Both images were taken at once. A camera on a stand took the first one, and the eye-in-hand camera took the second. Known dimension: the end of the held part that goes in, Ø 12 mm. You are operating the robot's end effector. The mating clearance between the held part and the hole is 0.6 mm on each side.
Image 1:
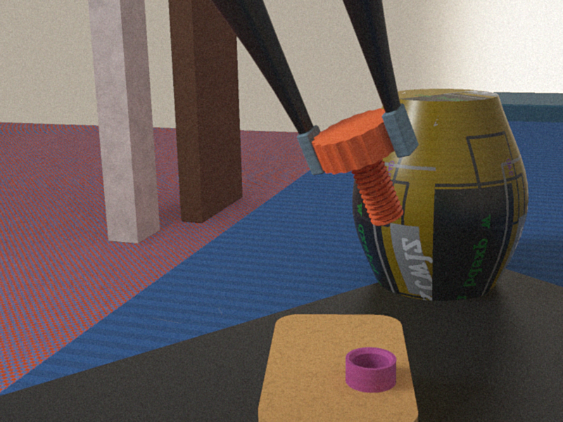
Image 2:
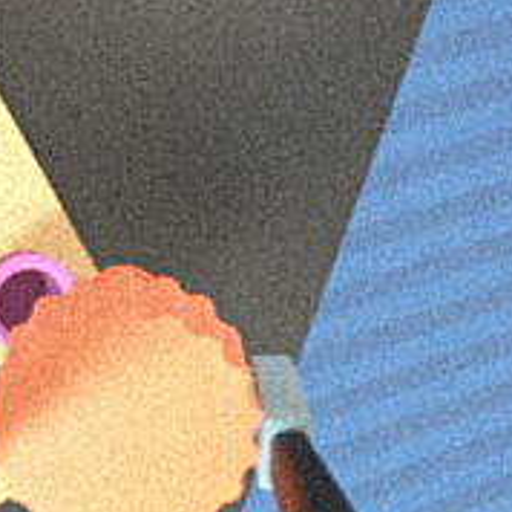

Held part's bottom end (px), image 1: (387, 217)
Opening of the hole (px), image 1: (370, 358)
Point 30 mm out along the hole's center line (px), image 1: (371, 280)
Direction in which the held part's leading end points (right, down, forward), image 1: [0.38, 0.87, 0.31]
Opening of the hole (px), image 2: (31, 305)
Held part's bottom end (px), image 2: (123, 305)
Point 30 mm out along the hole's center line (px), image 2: (68, 330)
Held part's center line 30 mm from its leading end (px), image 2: (123, 412)
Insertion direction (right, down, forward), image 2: [-0.27, -0.20, 0.94]
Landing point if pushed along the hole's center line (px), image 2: (45, 268)
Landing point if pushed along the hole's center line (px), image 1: (385, 353)
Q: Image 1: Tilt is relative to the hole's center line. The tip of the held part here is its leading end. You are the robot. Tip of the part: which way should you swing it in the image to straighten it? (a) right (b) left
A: b
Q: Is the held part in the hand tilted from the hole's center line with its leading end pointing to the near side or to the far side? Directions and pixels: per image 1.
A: Far side
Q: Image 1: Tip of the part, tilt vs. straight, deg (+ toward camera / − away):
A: -7°
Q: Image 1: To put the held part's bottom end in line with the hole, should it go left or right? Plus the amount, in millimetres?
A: Left, 5 mm
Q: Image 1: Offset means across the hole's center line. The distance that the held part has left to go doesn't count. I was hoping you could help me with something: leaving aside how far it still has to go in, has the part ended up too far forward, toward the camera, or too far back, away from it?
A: back
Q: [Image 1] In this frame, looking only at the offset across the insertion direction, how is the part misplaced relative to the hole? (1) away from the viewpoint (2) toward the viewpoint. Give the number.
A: 1
